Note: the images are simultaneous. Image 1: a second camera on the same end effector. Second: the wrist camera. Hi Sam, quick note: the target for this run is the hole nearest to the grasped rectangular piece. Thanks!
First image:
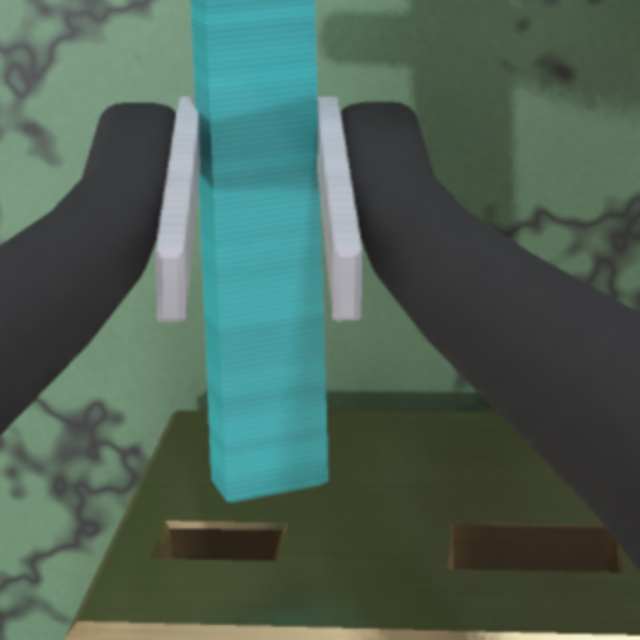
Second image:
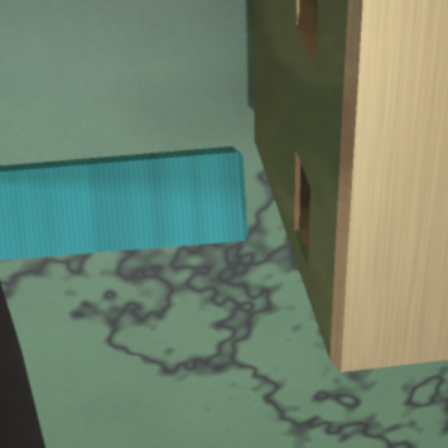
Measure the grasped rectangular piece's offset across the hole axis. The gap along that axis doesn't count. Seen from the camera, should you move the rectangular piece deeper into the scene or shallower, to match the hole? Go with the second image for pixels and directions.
Deeper
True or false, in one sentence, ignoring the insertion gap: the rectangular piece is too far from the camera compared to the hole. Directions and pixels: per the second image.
False, it is not too far from the camera.
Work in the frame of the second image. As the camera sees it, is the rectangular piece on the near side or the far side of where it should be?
the near side
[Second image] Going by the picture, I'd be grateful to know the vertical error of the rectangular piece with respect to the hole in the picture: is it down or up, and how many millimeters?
Up, 2.8 mm
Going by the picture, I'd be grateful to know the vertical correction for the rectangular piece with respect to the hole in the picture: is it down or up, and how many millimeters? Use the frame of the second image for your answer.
Down, 2.8 mm
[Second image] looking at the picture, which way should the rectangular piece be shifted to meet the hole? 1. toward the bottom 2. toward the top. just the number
1
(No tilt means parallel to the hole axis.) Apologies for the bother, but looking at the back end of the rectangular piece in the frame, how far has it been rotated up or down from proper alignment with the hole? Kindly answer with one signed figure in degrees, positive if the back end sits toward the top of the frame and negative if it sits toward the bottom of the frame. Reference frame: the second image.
+2°
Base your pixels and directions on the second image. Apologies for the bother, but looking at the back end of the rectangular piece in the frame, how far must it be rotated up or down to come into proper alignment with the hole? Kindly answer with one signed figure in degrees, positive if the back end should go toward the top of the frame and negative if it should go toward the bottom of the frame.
-2°
